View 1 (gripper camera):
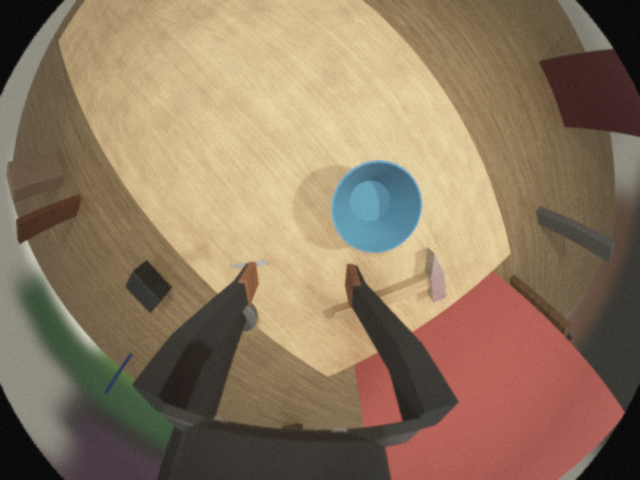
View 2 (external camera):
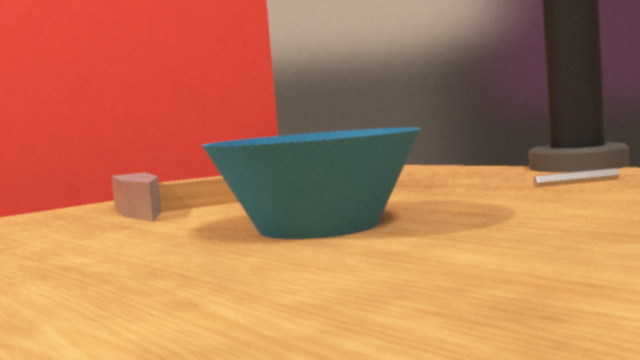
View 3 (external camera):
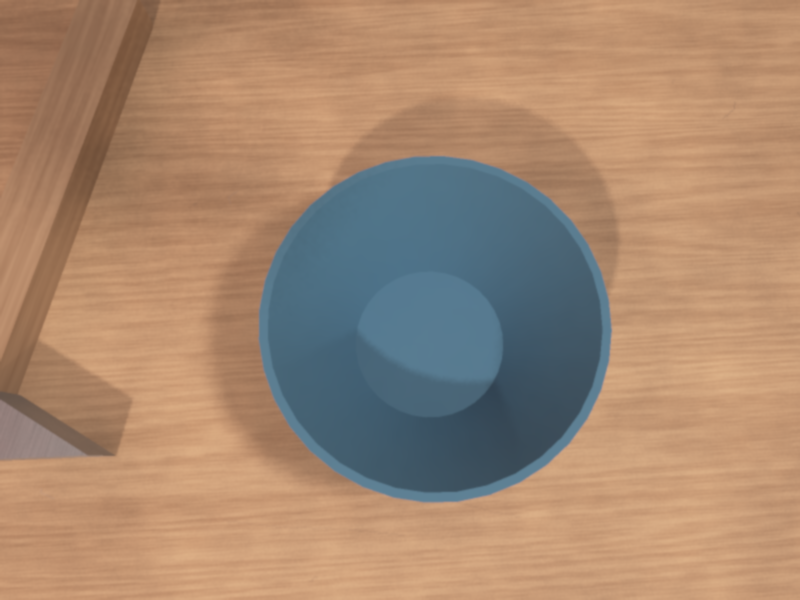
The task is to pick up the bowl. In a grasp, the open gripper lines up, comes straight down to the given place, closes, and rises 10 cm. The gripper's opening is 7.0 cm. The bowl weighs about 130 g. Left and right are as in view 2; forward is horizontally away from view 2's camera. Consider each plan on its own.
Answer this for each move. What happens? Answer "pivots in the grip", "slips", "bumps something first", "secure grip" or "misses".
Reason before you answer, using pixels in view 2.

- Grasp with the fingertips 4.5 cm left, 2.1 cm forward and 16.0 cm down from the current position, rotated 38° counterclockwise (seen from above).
Open fingertips: (354, 167) and (429, 157)
Their height above the table: 3.4 cm
Way in: clear.
The fingers overlap it by 2.3 cm from their tips.
Width at the pads: 1.9 cm
Once gripped, the pads press on it about 20° from head-on.
Weight: about 130 g
Center of mass: (315, 187), 5.8 cm horizontally from the middle of where it's gripped
That's more twist than the pads can resist.
Answer: pivots in the grip

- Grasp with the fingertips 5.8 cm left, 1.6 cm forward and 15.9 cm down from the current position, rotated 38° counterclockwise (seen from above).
Open fingertips: (335, 168) and (412, 157)
Their height above the table: 3.4 cm
Way in: clear.
The fingers overlap it by 2.3 cm from their tips.
Width at the pads: 1.8 cm
Once gripped, the pads press on it about 15° from head-on.
Weight: about 130 g
Center of mass: (315, 187), 5.9 cm horizontally from the middle of where it's gripped
That's more twist than the pads can resist.
Answer: pivots in the grip
